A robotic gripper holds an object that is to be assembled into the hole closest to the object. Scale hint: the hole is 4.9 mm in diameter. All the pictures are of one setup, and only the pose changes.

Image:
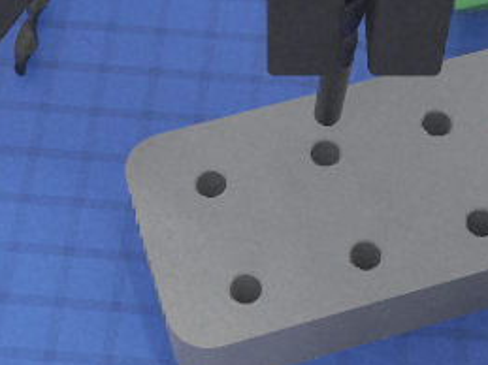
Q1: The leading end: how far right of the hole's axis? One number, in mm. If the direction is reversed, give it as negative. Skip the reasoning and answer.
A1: -0.3
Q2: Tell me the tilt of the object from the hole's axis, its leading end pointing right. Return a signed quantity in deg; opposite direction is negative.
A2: -2
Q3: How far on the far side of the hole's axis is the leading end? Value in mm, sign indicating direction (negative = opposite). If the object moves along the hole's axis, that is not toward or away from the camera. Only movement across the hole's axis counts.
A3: 3.5
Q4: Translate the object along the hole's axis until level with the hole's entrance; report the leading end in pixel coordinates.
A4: (325, 134)

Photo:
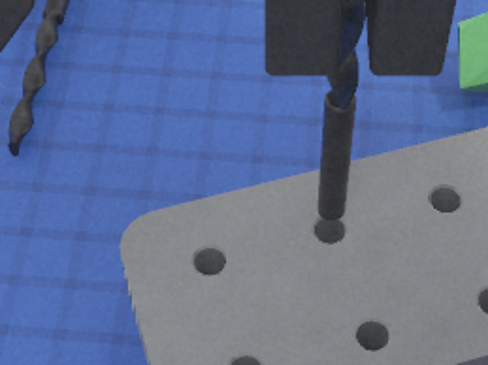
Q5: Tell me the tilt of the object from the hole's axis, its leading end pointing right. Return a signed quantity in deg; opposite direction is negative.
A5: 0
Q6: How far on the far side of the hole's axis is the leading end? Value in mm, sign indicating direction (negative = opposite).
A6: 1.3
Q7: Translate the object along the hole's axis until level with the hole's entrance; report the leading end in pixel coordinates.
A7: (330, 222)
